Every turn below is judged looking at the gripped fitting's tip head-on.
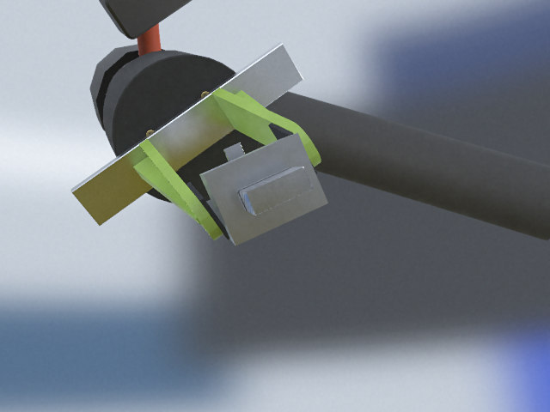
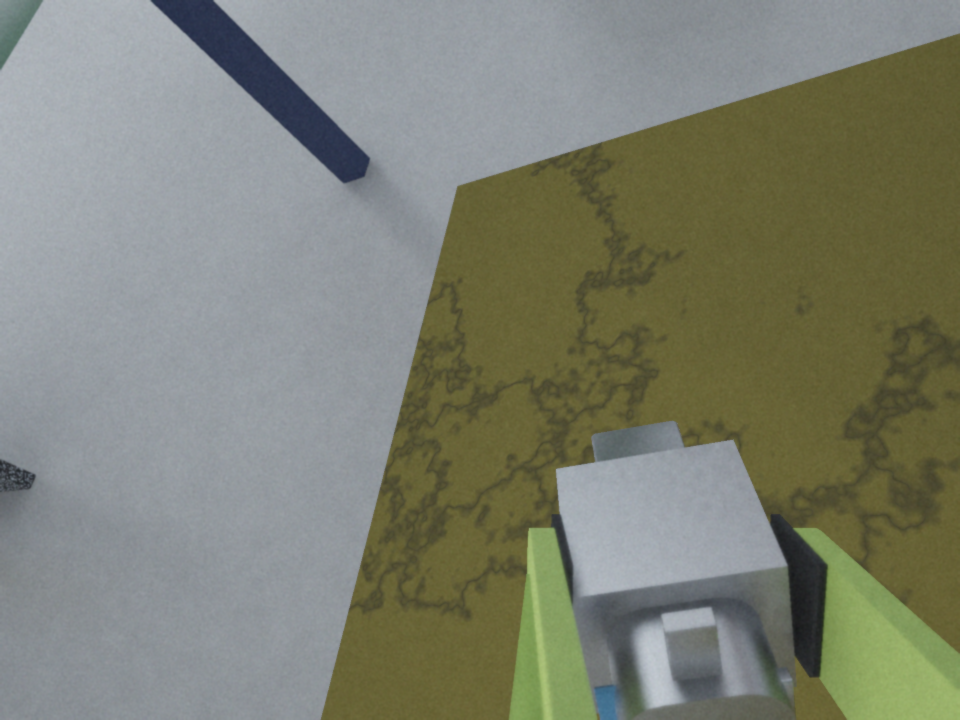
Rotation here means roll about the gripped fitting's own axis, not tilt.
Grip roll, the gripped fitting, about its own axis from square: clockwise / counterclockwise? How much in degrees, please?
clockwise, 12°

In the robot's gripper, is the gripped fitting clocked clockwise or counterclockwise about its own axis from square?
clockwise
